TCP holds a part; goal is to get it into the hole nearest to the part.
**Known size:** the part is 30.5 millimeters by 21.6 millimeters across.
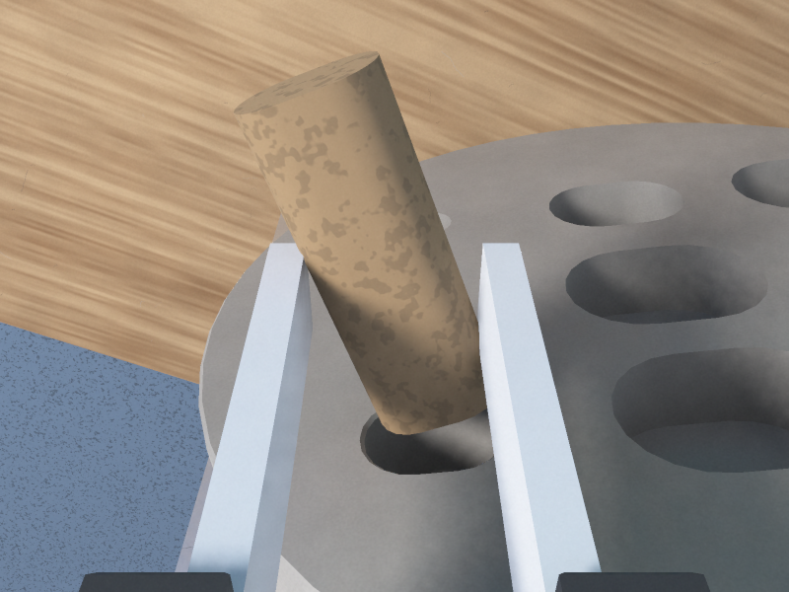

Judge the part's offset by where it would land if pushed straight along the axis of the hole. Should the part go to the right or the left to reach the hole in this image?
The left
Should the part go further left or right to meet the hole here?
left
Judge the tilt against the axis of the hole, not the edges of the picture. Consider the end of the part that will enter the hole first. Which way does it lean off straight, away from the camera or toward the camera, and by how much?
Toward the camera, 2.9°
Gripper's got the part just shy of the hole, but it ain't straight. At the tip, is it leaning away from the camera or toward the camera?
Toward
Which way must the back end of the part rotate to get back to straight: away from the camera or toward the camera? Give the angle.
Toward the camera, 2.9°
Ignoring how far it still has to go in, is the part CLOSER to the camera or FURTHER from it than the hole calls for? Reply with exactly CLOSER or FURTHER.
FURTHER
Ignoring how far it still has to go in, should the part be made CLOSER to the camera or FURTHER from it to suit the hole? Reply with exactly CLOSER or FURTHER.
CLOSER
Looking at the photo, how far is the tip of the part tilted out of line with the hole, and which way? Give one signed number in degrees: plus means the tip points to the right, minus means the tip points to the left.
13.5°
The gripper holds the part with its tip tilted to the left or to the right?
The tip is tilted to the right.
